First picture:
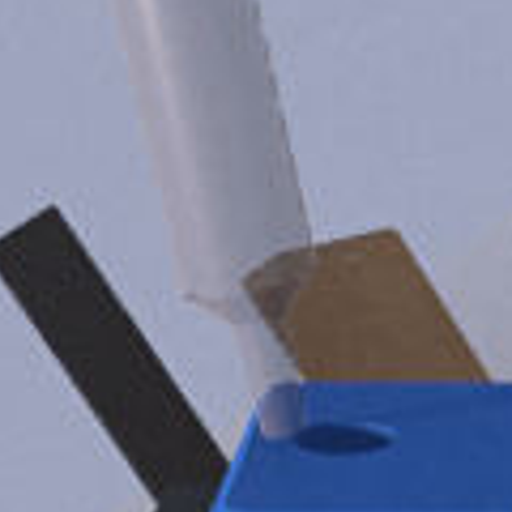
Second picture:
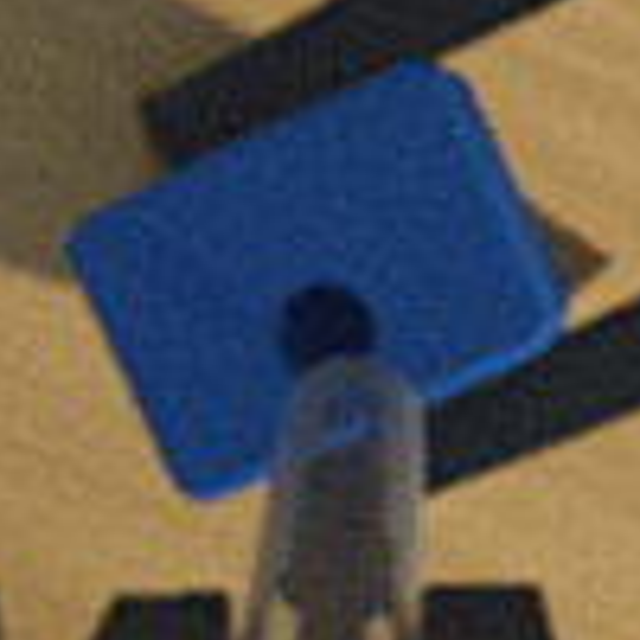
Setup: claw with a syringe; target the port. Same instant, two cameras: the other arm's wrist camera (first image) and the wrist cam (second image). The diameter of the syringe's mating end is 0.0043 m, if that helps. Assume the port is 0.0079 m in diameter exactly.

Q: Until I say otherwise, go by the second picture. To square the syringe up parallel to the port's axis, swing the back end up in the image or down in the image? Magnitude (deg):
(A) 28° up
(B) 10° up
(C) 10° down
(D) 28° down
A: B
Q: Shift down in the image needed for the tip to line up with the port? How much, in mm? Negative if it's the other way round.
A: -3.6
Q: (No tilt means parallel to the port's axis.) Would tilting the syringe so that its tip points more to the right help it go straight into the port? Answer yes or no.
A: yes
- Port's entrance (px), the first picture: (344, 437)
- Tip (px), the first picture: (285, 430)
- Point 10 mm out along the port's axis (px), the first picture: (342, 309)
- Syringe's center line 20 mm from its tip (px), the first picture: (226, 174)
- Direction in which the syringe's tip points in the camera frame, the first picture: [0.19, 0.95, 0.23]
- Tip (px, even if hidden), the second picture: (357, 382)
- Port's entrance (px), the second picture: (324, 333)
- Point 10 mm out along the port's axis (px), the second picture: (305, 343)
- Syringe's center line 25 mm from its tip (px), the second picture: (347, 478)
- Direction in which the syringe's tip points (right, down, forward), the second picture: [-0.01, -0.19, 0.98]
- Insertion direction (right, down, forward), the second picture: [0.09, -0.02, 1.00]
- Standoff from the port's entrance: 0.8 mm
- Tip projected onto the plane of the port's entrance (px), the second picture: (358, 381)
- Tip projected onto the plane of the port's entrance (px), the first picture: (285, 440)
